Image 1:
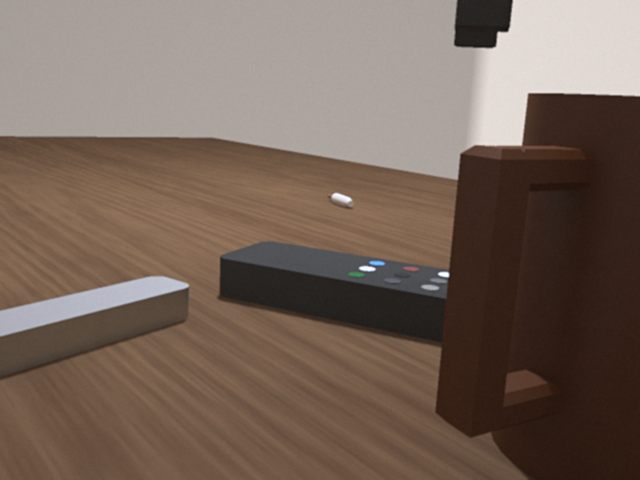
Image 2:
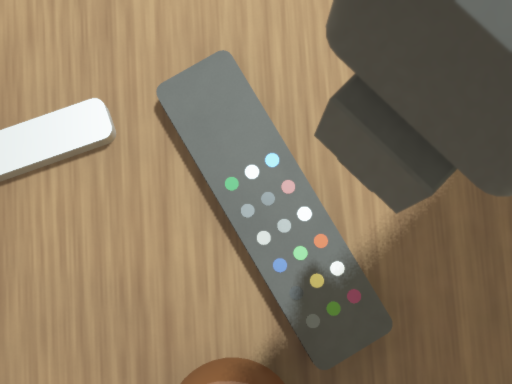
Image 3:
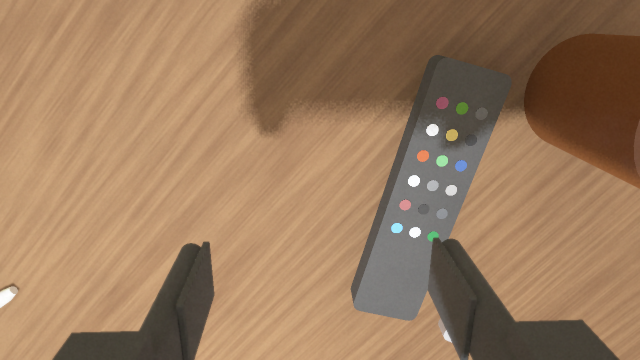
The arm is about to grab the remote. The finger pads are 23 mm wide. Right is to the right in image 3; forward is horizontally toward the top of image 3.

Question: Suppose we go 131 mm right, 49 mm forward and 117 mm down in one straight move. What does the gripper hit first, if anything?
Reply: The mug
